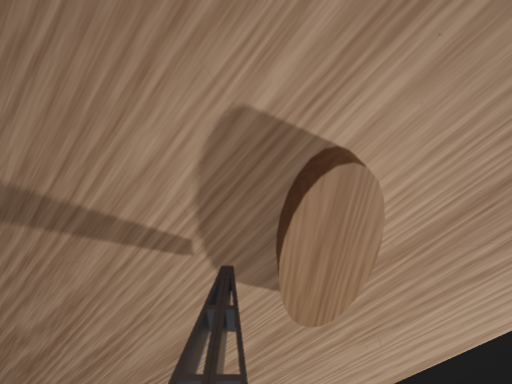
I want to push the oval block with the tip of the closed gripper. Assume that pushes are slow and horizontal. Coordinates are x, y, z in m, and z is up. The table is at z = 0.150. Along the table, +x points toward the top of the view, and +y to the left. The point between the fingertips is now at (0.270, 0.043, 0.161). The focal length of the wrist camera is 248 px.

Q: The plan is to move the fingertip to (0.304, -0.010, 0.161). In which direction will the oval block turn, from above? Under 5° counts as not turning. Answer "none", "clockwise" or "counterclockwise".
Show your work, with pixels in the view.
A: The push goes from (228, 273) to (344, 216).
In the view, it goes mostly right.
The center of mass is at (322, 246).
The push's line passes above the center of mass.
Pushing right, above the center of mass, turns it clockwise.
Answer: clockwise

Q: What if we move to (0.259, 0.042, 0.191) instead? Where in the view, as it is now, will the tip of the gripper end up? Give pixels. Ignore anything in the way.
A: (224, 345)

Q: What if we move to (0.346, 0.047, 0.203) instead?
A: (169, 161)

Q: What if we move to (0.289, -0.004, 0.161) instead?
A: (325, 242)

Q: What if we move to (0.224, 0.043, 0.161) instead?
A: (232, 329)
